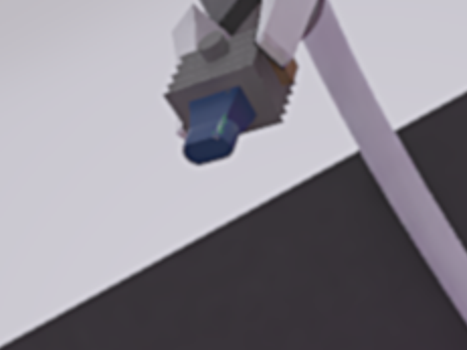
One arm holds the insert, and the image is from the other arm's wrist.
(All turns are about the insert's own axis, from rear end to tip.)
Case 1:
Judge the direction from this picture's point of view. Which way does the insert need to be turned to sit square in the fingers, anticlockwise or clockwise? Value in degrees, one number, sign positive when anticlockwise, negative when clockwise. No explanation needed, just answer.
23
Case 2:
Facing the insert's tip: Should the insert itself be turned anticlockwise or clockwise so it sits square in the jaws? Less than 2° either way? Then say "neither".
Anticlockwise
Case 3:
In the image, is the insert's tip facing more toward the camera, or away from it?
Toward
